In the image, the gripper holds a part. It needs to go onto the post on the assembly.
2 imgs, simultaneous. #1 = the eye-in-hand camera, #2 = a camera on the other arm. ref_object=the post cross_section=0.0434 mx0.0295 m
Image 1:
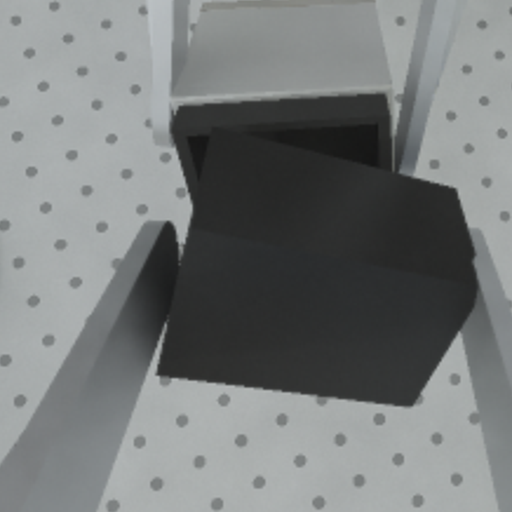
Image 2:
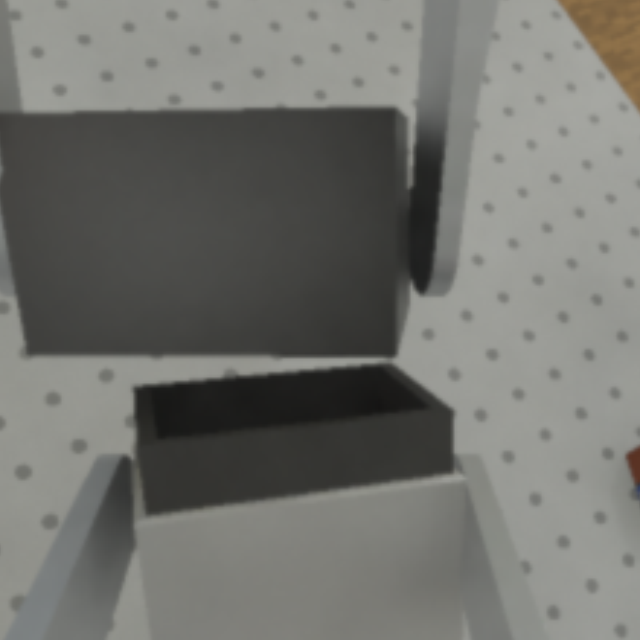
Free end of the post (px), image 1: (291, 182)
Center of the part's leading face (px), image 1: (316, 225)
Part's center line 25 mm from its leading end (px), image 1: (318, 314)
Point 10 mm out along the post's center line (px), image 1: (290, 210)
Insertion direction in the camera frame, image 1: [-0.13, -0.63, 0.76]
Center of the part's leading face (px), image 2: (242, 328)
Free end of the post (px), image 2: (284, 397)
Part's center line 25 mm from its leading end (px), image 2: (227, 149)
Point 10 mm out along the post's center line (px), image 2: (279, 331)
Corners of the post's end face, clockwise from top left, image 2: (132, 385), (390, 361), (454, 410), (135, 446)
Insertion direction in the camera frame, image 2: [0.01, 0.93, 0.36]
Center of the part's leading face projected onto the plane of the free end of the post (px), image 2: (247, 392)
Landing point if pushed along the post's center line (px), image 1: (316, 197)
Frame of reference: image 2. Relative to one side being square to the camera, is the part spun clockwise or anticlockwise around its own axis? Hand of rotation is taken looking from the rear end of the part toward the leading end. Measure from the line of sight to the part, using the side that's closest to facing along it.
Clockwise
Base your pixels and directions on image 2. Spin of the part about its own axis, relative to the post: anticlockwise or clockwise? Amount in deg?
Clockwise, 21.7°
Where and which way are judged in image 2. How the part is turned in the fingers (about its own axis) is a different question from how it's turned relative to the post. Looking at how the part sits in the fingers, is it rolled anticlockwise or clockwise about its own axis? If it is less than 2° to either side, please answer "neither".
Clockwise
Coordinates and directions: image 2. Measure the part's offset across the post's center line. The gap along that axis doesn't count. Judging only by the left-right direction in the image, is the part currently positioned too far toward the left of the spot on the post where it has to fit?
Yes
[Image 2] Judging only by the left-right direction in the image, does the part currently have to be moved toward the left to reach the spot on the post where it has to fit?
No
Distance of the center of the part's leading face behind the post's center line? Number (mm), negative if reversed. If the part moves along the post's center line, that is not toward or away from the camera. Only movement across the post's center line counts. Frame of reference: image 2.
3.7
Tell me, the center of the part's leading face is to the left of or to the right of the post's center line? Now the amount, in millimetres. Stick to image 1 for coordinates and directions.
Right, 5.4 mm
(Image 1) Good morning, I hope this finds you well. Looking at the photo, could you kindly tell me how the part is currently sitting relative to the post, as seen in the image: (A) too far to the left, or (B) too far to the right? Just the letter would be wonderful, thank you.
B
